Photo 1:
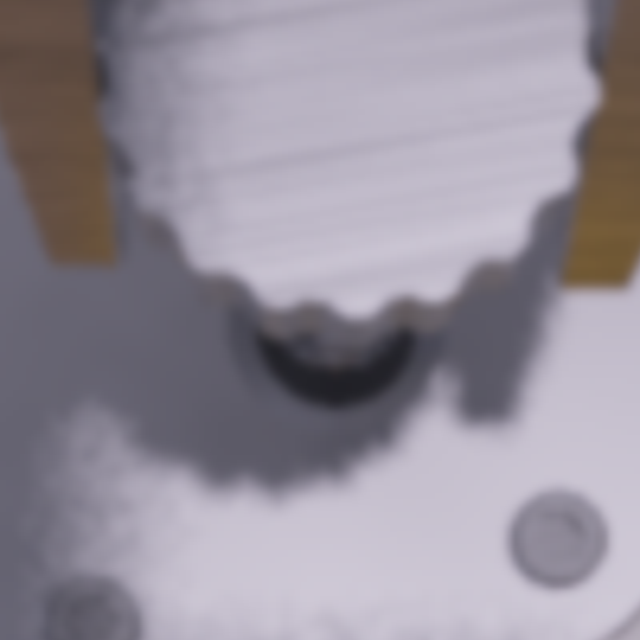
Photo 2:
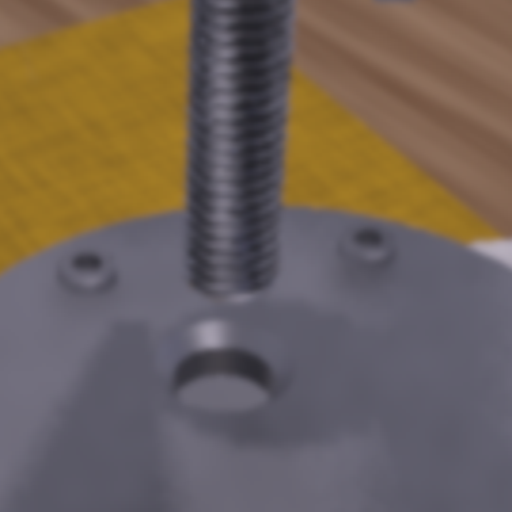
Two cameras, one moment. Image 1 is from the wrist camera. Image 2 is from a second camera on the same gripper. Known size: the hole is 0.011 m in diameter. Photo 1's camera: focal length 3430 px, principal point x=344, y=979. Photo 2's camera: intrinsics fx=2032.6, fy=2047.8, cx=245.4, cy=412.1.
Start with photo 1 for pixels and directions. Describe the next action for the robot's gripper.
It's lined up and straight, so push it straight in.
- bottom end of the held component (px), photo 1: x=336, y=292
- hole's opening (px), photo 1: x=336, y=323
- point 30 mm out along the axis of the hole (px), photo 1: x=340, y=233
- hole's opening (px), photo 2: x=225, y=365
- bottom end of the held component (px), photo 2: x=230, y=275
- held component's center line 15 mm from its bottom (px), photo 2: x=235, y=151
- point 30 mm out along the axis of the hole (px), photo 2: x=236, y=122
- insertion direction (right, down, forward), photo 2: [-0.04, 0.76, 0.65]
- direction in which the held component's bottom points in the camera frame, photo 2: [-0.04, 0.76, 0.65]
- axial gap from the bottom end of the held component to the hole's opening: 11.7 mm
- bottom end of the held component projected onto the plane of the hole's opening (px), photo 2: x=225, y=364
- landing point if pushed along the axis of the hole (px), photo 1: x=335, y=324
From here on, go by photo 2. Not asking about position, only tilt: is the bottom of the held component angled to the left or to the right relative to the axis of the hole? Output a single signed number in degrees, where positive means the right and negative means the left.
0
